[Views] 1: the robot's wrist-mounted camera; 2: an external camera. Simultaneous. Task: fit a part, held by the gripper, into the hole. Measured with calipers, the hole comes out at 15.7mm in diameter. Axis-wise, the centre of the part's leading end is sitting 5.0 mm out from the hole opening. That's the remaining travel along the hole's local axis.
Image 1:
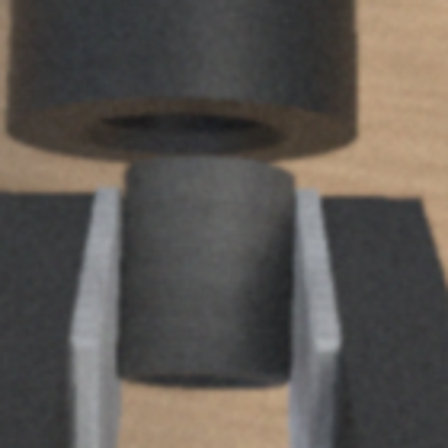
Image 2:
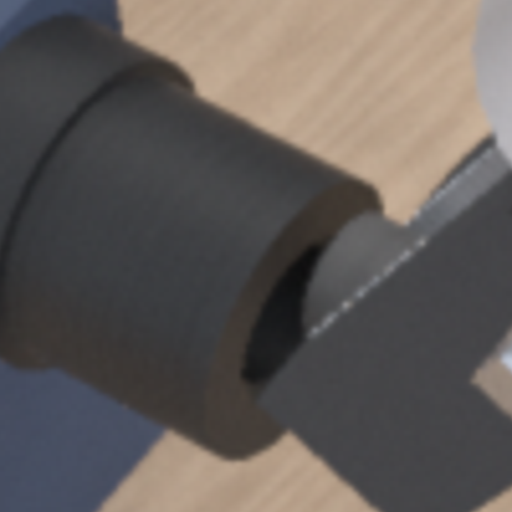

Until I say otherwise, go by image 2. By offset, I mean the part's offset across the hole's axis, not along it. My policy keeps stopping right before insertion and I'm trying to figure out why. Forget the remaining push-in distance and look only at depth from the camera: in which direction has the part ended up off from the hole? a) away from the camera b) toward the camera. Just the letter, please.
b

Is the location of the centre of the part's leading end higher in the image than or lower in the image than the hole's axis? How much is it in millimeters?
higher, 6.2 mm

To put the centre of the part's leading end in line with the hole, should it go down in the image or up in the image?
down
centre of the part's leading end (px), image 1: (209, 176)
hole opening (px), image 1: (182, 135)
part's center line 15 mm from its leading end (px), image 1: (203, 354)
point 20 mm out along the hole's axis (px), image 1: (178, 361)
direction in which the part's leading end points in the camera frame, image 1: [0.03, -0.96, 0.29]
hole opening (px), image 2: (296, 321)
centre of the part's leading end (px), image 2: (347, 278)
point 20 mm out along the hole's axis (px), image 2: (460, 407)
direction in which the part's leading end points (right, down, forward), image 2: [-0.81, -0.42, 0.41]
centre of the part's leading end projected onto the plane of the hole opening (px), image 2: (306, 257)
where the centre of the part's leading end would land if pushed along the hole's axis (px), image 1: (210, 118)
